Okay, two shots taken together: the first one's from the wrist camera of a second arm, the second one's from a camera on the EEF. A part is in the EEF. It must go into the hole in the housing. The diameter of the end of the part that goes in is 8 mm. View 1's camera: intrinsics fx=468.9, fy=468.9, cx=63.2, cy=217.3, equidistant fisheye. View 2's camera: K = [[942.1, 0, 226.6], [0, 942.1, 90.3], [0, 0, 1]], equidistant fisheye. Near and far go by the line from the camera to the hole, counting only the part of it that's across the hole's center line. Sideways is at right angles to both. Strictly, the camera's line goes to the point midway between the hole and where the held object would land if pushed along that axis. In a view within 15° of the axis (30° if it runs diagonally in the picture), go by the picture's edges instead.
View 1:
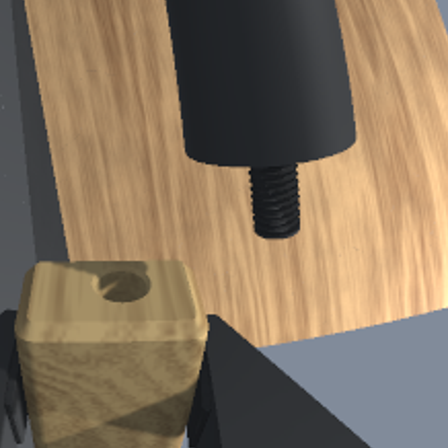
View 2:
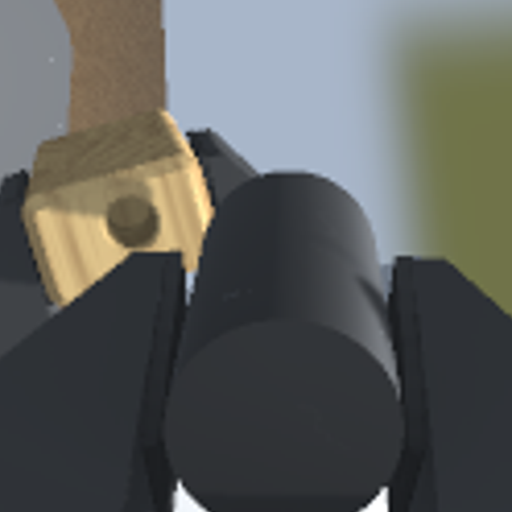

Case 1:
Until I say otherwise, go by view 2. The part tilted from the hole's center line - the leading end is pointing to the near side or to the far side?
Far side
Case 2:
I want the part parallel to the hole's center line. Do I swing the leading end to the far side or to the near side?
Near side
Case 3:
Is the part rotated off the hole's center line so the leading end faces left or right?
Right
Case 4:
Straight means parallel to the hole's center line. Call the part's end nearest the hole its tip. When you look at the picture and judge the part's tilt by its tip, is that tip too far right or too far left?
The tip is too far right.
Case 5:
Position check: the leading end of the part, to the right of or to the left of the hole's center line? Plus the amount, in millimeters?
23.2 mm right
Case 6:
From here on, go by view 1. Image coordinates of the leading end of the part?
(277, 229)
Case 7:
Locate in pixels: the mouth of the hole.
(121, 283)
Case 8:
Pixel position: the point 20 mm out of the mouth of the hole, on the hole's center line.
(123, 182)
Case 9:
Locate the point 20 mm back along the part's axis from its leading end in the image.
(266, 105)
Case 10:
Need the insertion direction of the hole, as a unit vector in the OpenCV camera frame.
[0.05, 0.87, 0.50]
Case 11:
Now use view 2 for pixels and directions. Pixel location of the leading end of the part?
(289, 239)
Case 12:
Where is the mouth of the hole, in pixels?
(131, 224)
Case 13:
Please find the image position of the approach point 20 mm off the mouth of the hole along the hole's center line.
(138, 258)
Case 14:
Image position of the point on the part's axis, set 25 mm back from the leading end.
(288, 272)
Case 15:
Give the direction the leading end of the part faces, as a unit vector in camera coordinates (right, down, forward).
[0.07, -0.03, 1.00]
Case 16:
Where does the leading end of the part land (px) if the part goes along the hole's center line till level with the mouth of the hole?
(272, 216)
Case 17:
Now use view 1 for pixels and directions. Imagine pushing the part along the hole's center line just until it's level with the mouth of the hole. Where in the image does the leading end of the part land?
(260, 300)
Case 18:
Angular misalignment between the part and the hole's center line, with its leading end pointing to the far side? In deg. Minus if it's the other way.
-6
